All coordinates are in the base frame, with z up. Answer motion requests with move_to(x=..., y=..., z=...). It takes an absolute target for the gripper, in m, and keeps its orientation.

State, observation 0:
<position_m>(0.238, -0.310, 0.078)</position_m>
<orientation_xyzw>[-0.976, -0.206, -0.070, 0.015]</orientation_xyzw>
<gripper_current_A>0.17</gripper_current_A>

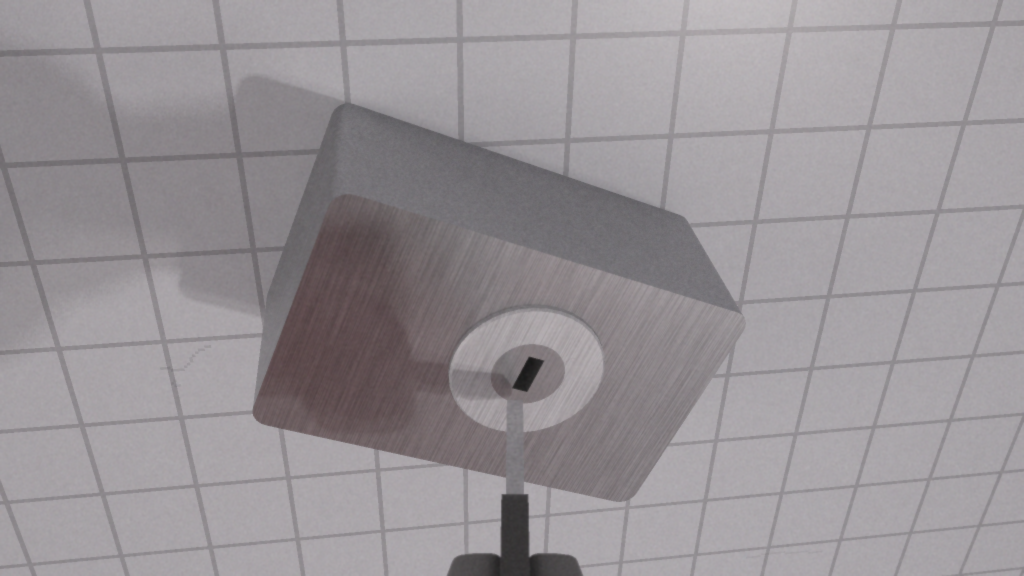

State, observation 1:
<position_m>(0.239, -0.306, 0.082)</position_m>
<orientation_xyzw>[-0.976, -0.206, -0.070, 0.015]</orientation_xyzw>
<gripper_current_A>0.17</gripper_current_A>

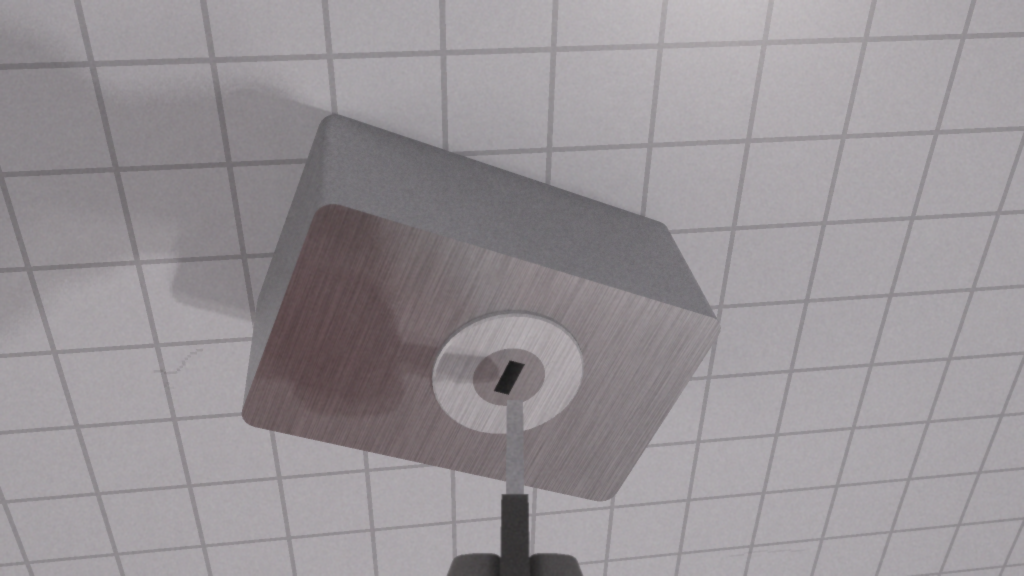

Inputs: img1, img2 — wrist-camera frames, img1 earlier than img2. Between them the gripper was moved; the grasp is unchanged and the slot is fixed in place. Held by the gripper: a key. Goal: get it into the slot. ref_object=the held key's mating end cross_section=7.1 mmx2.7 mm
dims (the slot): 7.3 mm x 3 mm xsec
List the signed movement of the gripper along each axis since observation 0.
(0.001, 0.004, 0.004)
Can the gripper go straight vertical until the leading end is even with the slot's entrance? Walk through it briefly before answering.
Now at (0.239, -0.306, 0.082)
Move by (0.000, 0.000, -0.007)
x: 0.239 + 0.000 = 0.239
y: -0.306 + 0.000 = -0.306
z: 0.082 - 0.007 = 0.075
=> move_to(x=0.239, y=-0.306, z=0.075)
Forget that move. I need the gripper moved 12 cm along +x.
move_to(x=0.359, y=-0.306, z=0.082)
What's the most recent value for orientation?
[-0.976, -0.206, -0.070, 0.015]
